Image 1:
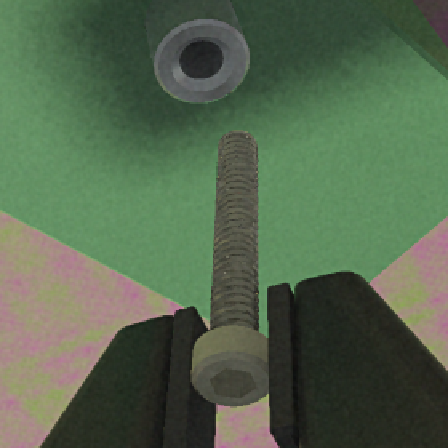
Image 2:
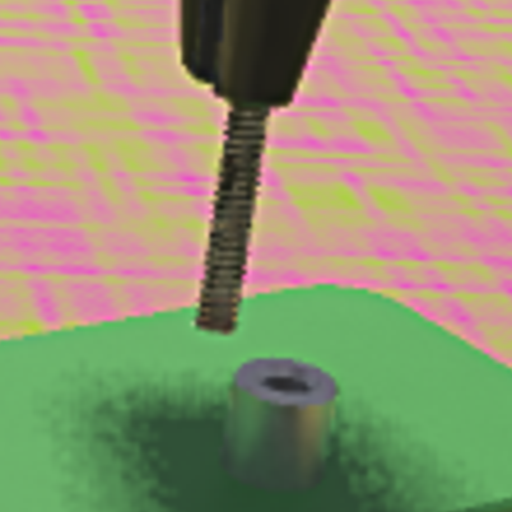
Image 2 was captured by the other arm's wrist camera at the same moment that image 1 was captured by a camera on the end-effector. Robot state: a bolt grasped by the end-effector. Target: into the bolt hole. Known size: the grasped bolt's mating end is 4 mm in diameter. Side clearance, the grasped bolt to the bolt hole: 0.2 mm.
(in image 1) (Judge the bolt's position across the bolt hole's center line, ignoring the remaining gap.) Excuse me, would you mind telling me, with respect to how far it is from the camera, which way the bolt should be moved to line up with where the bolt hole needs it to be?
Nearer the camera
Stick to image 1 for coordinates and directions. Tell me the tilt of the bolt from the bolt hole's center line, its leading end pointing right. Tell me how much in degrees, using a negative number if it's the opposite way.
10.8
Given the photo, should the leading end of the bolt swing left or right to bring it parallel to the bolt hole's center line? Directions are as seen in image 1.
left
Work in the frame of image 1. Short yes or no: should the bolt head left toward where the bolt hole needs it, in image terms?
Yes
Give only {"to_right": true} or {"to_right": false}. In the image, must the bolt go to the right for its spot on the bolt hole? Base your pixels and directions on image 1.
{"to_right": false}
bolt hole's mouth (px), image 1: [202, 64]
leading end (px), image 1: [237, 145]
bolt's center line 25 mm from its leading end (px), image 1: [234, 336]
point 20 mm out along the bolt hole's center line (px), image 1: [239, 188]
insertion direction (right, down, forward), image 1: [-0.19, -0.59, 0.78]
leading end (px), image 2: [215, 328]
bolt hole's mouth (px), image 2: [286, 378]
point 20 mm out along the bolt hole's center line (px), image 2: [320, 171]
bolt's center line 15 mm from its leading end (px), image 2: [241, 163]
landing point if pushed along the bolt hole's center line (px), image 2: [208, 375]
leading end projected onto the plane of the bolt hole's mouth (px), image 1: [229, 119]
